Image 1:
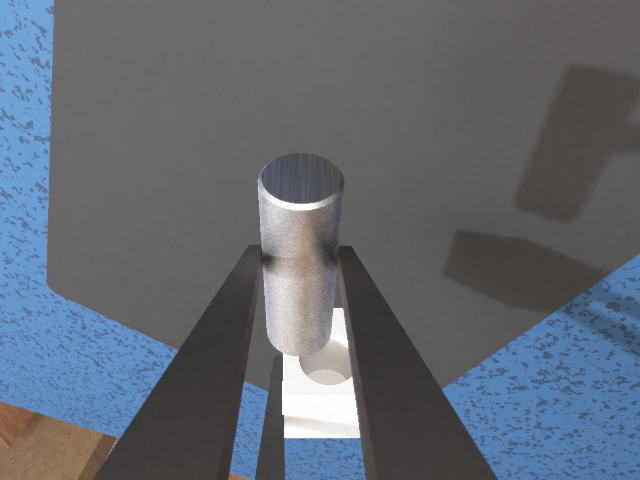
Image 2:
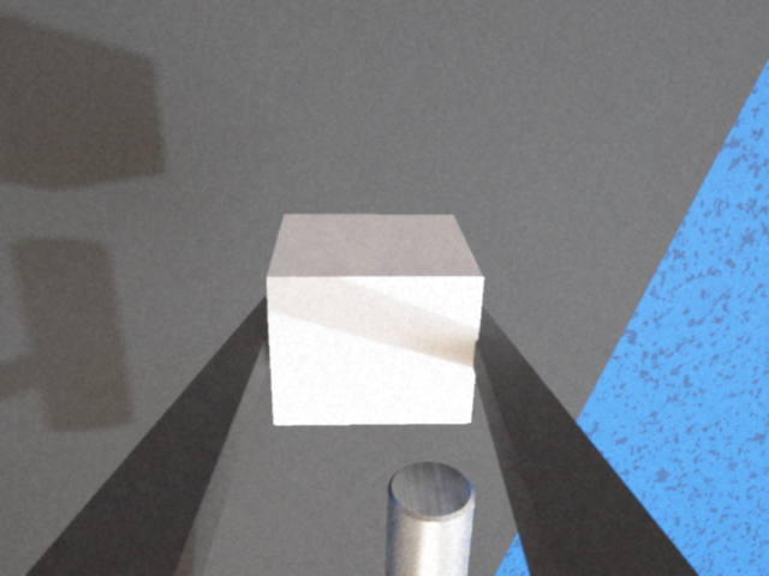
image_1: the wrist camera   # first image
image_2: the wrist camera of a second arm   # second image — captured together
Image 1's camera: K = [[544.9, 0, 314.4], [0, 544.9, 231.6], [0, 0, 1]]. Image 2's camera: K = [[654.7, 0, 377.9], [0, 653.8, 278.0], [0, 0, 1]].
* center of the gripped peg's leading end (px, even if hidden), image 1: (299, 330)
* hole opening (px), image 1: (328, 358)
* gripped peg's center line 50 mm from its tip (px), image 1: (300, 231)
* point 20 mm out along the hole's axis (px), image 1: (331, 329)
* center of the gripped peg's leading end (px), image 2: (431, 487)
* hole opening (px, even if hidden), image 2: (387, 385)
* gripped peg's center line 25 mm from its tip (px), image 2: (426, 558)
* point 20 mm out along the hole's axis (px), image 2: (385, 449)
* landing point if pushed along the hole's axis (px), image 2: (437, 397)
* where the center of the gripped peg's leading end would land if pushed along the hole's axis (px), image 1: (298, 370)
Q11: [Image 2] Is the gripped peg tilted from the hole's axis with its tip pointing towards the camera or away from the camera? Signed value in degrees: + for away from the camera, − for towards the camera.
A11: 0
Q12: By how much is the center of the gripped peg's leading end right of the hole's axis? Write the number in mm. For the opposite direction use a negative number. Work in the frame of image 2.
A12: 12
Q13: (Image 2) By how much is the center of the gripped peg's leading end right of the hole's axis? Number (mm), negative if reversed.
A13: 12
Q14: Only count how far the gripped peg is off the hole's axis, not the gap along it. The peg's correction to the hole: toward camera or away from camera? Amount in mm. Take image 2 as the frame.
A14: Away from camera, 4 mm.
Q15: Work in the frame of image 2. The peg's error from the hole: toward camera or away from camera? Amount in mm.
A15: Toward camera, 4 mm.
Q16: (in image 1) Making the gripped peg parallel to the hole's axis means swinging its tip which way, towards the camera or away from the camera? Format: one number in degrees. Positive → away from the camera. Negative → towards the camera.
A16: 0
